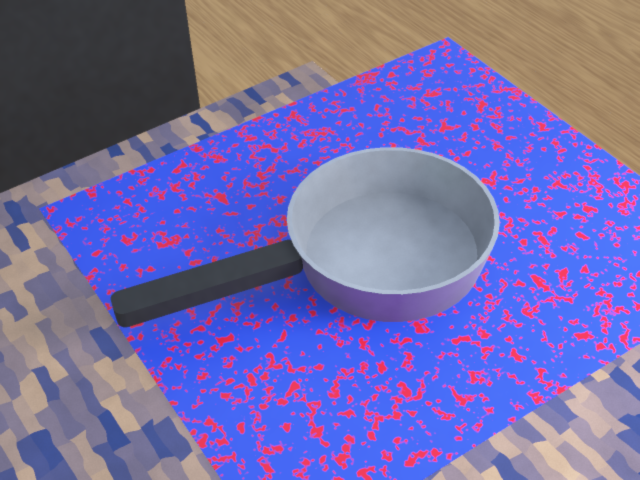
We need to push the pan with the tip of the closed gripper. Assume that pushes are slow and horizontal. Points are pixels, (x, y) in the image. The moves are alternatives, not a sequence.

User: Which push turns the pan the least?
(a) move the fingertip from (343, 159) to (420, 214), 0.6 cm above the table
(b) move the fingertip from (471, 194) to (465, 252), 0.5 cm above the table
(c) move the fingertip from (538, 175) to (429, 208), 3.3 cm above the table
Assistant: (c)

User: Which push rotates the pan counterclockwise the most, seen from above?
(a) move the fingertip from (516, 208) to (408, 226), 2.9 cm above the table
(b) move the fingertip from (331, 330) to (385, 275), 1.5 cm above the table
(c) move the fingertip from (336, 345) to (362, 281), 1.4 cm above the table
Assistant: (b)

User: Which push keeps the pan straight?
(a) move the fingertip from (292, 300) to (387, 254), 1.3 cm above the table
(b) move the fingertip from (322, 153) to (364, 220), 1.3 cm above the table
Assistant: (b)

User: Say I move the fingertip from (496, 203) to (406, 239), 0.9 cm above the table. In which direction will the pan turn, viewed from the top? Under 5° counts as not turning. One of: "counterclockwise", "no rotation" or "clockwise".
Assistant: no rotation

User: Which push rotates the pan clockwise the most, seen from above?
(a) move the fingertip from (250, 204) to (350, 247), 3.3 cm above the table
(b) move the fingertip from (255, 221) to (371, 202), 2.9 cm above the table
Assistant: (b)
